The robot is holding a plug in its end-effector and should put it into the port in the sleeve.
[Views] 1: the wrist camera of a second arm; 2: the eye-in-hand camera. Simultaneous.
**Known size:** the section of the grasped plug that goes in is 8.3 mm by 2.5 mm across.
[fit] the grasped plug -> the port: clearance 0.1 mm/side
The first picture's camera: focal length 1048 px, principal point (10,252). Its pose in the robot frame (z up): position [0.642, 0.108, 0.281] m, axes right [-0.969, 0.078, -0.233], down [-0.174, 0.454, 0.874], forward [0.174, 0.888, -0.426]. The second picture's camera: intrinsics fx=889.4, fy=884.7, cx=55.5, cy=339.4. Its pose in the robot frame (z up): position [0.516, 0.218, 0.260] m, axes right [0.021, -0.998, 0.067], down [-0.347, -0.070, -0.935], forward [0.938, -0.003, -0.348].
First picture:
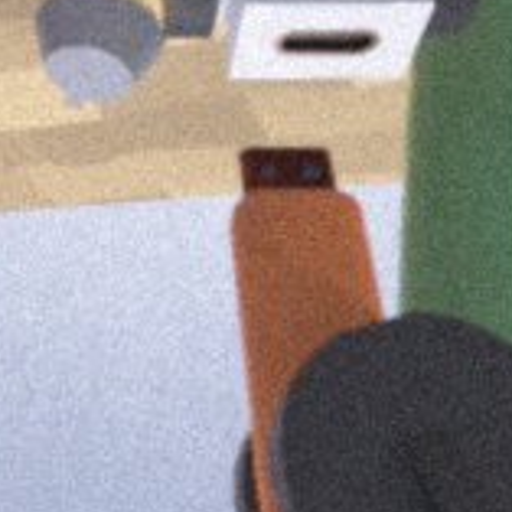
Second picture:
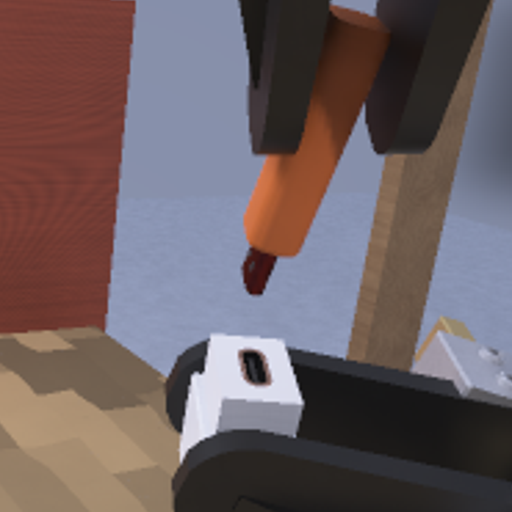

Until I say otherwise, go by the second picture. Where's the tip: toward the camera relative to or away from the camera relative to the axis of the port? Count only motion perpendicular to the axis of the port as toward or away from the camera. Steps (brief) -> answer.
The second picture: tip at (251,282), port at (254,367)
The first picture: tip at (283,153), port at (326,42)
Let g be the gap along the axis, d the offset away from the second picture's camera, and s the offset to the right in the second picture
s ≈ -2.8 mm
In the second picture it looks 11.5 mm out along the axis: 0.85 g + 0.53 d + 0.01 s = 11.5
In the first picture it looks -4.9 mm across the axis (right is positive): -0.87 d + 0.49 s = -4.9
Solving: g = 11.0 mm, d = 4.1 mm
Final answer: Away

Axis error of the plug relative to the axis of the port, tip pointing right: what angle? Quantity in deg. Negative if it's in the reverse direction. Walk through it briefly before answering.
Tip at (251,282)
30 mm back along its center line: (336,73)
If it were straight, that would be at (294,65)
The difference has a component of 42.8 px right
At about 8.45 px/mm, that's 42.8 / 8.45 = 5.1 mm
Its back end leans asin(5.1 / 30) = 10° that way, so its tip points left
Final answer: -10

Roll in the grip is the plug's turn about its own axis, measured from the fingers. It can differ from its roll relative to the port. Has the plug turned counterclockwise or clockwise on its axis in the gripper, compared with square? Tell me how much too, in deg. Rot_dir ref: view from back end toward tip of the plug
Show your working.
Across its tip, its midline runs from (242,280) to (259,284)
Square in the fingers, that would run from (242,280) to (259,284)
So it's rolled about 0°
Final answer: 0°

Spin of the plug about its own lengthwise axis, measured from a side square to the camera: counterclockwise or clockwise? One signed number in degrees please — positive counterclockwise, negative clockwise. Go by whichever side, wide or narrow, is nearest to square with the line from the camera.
15
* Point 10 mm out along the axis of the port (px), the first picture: (337,132)
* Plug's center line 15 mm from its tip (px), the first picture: (305,289)
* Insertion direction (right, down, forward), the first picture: [0.04, -0.89, 0.45]
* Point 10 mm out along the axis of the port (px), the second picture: (267,306)
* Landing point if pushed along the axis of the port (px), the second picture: (237,349)
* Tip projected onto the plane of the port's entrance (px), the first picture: (274,55)

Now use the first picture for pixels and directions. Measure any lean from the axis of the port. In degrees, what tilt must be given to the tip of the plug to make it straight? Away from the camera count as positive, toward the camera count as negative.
-9°

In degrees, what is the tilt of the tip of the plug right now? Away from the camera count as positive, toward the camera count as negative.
+9°
